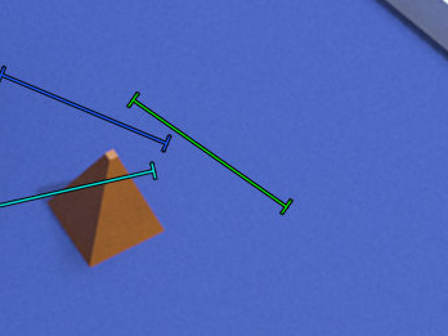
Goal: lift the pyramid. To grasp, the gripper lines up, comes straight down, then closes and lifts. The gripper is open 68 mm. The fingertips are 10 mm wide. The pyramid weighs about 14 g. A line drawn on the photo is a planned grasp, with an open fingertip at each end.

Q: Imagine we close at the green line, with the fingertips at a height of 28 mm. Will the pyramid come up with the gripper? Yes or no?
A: No
